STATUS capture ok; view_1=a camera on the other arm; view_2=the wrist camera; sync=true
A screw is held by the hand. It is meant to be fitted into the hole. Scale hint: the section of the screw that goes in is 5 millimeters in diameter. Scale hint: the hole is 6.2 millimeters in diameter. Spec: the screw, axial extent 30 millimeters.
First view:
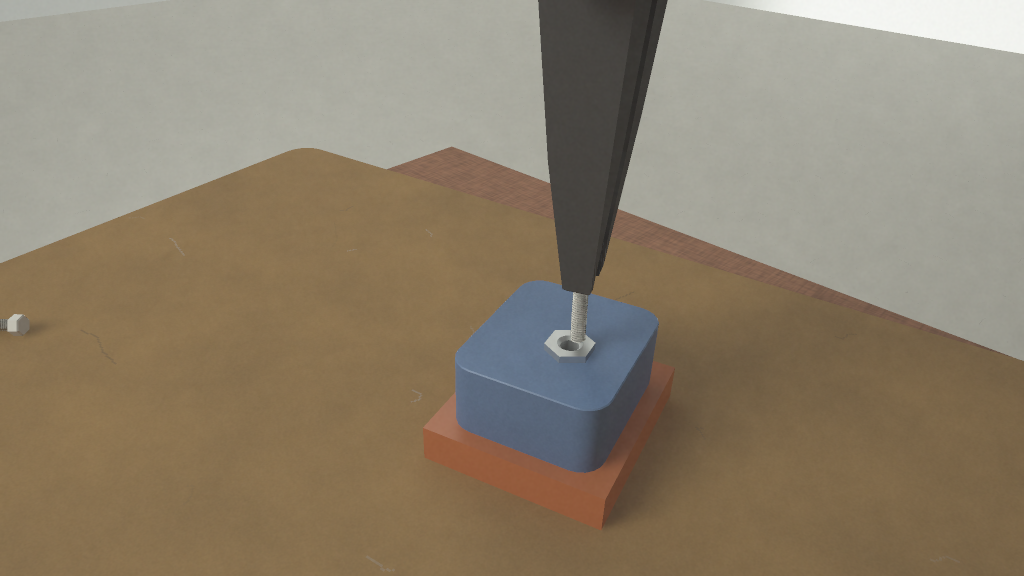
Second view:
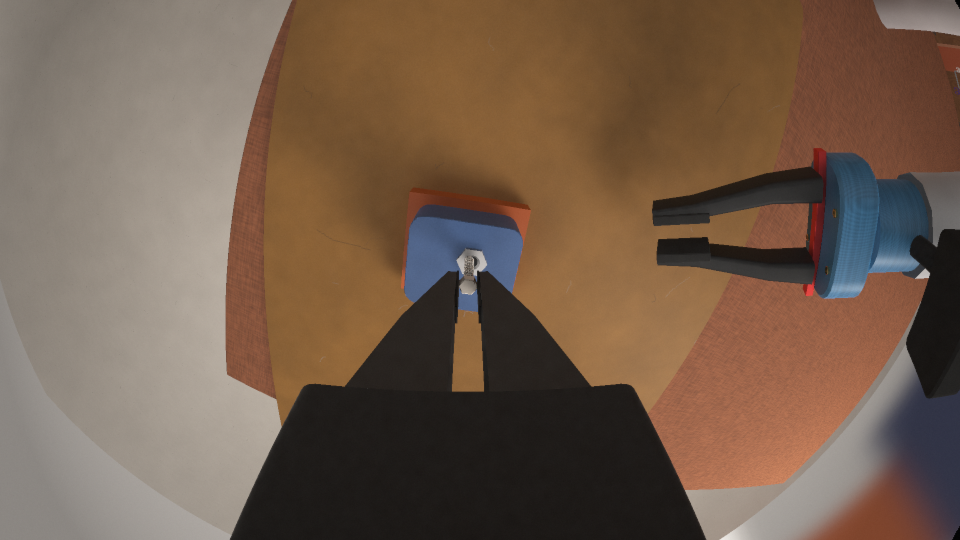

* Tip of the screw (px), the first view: (577, 339)
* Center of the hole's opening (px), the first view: (569, 343)
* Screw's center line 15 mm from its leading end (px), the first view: (580, 299)
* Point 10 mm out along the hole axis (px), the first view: (572, 317)
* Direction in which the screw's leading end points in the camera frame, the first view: [-0.01, 0.86, 0.51]
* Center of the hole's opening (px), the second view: (471, 262)
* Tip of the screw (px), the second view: (469, 259)
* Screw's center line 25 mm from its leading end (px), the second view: (468, 282)
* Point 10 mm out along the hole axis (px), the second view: (471, 270)
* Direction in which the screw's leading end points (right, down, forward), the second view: [0.03, -0.44, 0.90]
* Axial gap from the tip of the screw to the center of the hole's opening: 1.2 mm
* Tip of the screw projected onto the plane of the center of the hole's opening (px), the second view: (469, 259)
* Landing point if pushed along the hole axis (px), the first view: (577, 342)
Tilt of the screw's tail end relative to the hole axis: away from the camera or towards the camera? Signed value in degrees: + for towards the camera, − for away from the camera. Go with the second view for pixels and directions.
-1
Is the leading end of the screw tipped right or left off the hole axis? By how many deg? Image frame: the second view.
Right, 1 degree
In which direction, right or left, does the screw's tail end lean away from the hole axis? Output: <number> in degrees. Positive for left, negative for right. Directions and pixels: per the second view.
+1
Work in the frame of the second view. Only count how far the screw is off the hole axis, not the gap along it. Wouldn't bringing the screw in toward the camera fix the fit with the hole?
No
